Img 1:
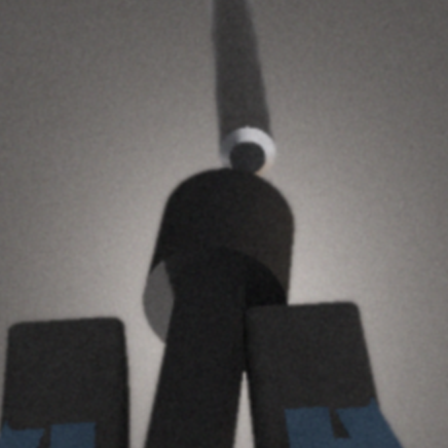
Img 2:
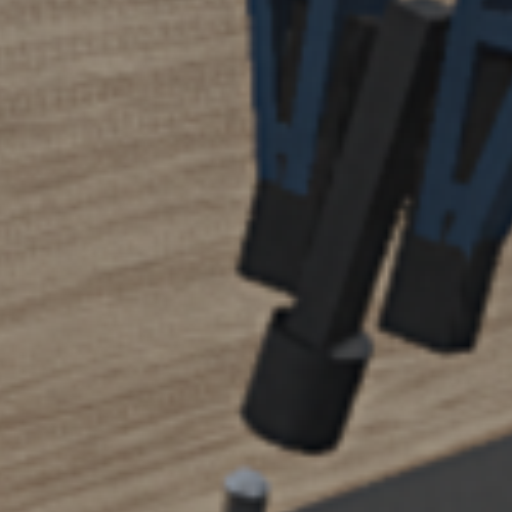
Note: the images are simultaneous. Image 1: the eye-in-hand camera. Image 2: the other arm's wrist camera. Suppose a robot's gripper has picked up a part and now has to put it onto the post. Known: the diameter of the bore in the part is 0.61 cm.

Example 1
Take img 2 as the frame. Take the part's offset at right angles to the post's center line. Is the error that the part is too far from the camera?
Yes

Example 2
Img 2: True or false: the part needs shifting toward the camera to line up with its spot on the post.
True

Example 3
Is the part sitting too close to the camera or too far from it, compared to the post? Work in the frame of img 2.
Too far

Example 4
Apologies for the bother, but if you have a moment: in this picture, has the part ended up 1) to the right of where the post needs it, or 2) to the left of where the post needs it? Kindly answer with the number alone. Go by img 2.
1

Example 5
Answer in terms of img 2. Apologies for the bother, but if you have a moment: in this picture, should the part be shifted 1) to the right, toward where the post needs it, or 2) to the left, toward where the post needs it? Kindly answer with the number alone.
2

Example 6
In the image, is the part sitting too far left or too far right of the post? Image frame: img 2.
Right

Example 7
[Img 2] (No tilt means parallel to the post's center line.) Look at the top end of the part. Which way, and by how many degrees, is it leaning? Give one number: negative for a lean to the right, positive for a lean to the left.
-9°

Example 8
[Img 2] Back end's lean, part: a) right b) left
a

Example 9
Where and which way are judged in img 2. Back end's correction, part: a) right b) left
b
